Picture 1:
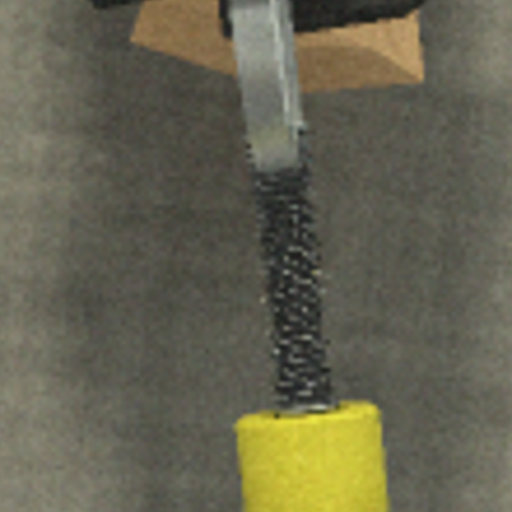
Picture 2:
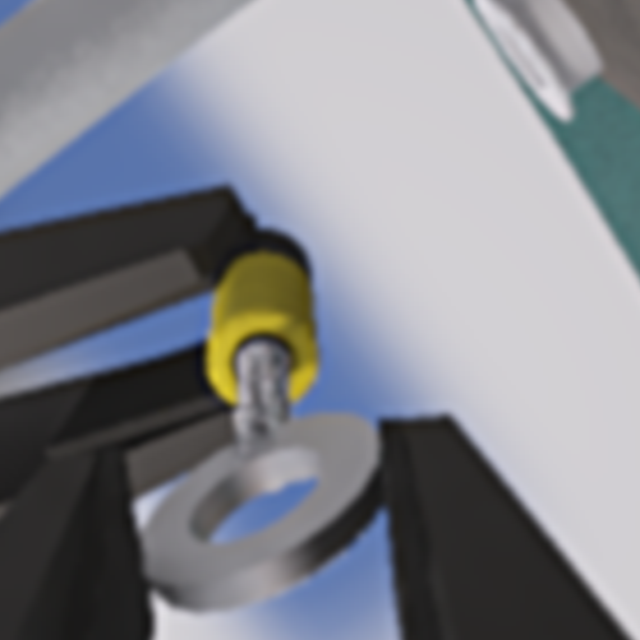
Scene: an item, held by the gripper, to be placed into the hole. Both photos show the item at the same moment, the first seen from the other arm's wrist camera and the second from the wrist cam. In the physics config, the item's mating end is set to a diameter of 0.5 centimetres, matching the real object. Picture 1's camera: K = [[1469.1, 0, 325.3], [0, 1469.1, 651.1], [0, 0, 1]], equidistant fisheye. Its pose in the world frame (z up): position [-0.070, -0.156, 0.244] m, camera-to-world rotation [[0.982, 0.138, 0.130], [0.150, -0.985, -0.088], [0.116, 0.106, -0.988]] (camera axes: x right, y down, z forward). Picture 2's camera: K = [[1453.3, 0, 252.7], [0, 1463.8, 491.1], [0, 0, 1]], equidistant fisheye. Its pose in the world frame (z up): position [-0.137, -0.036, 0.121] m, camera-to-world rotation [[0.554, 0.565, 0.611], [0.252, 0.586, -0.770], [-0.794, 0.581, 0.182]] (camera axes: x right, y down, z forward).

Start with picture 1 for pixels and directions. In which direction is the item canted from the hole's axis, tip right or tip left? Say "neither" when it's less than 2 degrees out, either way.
neither
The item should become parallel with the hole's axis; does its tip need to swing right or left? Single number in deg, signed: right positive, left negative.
0
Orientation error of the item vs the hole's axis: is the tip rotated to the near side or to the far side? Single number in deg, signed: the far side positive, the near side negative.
0
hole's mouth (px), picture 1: [306, 411]
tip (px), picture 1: [306, 409]
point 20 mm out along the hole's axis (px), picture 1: [277, 139]
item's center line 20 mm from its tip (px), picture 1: [277, 137]
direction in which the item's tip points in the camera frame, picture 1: [0.10, 0.96, 0.24]
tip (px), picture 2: [263, 362]
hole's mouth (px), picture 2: [263, 362]
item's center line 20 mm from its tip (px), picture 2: [263, 462]
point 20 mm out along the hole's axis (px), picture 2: [263, 461]
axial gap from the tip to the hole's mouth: 0.2 mm
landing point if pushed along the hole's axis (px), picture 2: [263, 362]
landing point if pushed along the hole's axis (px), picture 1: [306, 411]
